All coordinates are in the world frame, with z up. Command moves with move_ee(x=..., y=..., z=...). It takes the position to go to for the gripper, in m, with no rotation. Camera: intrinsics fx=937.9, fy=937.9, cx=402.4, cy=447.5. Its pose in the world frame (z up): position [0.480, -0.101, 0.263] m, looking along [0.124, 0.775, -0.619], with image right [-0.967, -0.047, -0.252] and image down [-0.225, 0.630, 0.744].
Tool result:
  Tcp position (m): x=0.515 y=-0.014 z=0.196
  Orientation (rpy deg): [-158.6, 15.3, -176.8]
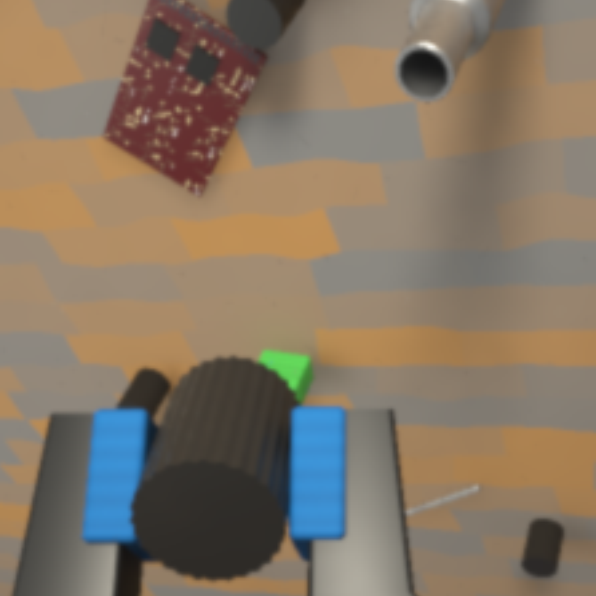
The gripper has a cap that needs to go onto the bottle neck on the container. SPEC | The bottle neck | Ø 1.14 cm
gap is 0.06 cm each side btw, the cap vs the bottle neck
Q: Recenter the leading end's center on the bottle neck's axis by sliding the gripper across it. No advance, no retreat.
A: move_ee(x=0.512, y=-0.014, z=0.196)
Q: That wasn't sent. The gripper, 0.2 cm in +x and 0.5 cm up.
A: move_ee(x=0.517, y=-0.014, z=0.201)
